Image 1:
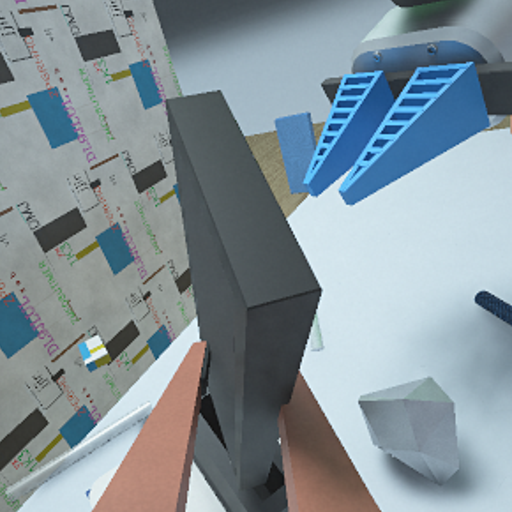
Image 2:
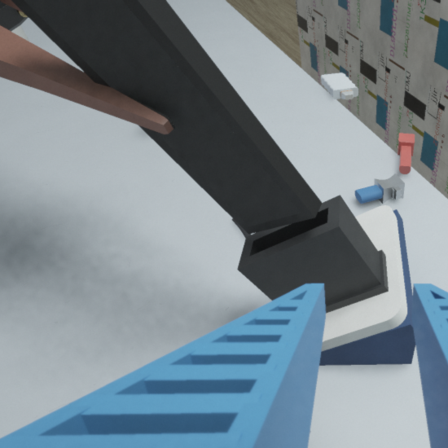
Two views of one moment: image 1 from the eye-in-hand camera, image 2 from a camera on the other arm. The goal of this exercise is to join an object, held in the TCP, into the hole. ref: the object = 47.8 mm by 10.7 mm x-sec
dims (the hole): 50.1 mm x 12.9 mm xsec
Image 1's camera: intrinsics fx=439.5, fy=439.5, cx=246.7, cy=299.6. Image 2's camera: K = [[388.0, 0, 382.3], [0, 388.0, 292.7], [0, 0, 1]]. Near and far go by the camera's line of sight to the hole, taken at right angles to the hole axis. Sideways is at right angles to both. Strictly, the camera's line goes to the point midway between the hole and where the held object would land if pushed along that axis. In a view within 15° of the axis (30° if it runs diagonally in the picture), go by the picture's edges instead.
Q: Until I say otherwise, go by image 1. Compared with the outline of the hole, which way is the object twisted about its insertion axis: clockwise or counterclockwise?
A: It's twisted clockwise.

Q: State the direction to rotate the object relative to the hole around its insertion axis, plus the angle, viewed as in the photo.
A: counterclockwise, 18°

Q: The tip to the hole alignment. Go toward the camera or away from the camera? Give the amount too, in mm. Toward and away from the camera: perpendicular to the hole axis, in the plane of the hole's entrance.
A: Toward, 2.6 mm

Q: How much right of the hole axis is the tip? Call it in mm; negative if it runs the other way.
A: -1.8

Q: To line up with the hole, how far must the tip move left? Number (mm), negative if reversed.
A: -1.8

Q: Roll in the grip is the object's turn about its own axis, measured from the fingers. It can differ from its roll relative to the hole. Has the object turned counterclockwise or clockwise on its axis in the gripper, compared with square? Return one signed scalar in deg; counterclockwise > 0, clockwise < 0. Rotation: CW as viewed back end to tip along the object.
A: 18

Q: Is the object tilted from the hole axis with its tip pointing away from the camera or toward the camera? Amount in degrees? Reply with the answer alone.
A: Away, 3°

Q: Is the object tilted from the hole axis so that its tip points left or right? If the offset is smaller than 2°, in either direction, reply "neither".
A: neither
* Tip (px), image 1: [234, 428]
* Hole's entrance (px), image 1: [238, 440]
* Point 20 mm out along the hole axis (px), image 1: [238, 424]
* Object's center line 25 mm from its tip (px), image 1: [233, 407]
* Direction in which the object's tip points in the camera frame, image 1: [-0.02, 0.54, 0.84]
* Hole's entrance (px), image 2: [288, 232]
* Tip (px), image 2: [284, 219]
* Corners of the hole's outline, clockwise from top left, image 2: [253, 240], [328, 207], [327, 222], [249, 256]
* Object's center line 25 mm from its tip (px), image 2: [251, 182]
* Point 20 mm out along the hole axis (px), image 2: [264, 205]
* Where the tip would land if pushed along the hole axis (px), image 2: [293, 230]
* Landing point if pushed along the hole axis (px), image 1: [234, 434]
